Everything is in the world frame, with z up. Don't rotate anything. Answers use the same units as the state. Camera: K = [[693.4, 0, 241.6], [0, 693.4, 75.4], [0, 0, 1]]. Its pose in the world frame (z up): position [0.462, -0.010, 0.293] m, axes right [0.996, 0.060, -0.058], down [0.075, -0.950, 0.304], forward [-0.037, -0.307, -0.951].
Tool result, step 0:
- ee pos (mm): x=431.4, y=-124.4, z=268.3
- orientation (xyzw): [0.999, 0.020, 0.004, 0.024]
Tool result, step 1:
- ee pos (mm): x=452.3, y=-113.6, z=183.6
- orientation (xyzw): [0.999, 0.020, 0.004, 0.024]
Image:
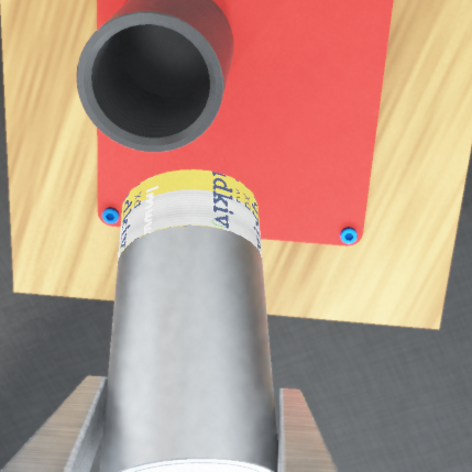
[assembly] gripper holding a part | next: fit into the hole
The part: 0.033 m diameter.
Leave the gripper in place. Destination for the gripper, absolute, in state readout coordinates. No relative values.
x=452.3, y=-113.6, z=183.6

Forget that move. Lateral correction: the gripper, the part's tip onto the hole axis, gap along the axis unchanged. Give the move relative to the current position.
x=-17.7, y=18.1, z=0.0

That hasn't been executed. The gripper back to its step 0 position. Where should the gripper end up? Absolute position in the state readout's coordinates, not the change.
x=431.4, y=-124.4, z=268.3
